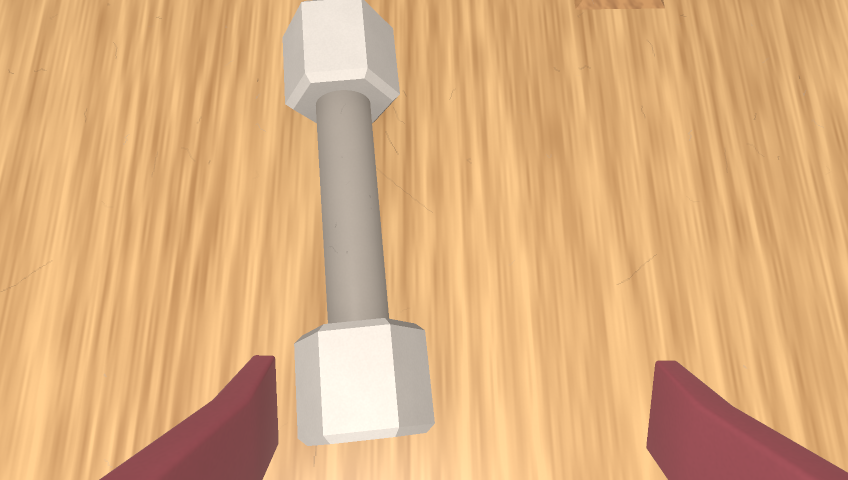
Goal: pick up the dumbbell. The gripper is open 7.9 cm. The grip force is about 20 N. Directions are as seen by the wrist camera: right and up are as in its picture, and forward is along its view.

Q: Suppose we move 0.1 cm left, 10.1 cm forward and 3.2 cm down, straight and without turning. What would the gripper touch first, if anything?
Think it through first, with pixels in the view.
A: Path of the gripper's tip: (464, 403) to (442, 413)
Height above the table: 12.3 cm to 1.7 cm
After 7.4 cm, a finger hits the dumbbell at (323, 435).
Answer: The dumbbell

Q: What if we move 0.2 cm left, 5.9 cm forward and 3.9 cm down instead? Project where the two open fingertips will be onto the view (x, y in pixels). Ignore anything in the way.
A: (317, 474) and (570, 477)

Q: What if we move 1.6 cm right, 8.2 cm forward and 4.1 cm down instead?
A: (382, 454) and (606, 457)

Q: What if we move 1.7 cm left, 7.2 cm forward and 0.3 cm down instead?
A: (279, 350) and (515, 353)

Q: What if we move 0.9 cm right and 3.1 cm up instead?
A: (319, 255) and (692, 260)

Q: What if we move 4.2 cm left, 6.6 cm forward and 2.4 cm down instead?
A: (197, 417) and (441, 420)
